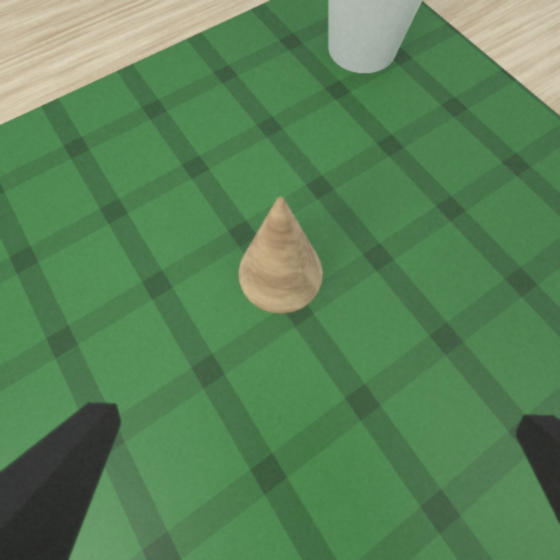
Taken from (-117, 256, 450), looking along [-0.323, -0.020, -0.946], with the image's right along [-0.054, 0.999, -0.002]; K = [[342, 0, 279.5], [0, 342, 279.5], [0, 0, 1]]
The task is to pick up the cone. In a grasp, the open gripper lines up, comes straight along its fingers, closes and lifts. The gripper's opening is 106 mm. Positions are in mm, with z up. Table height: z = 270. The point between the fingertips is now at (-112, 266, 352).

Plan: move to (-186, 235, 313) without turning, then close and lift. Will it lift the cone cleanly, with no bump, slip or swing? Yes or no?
Yes
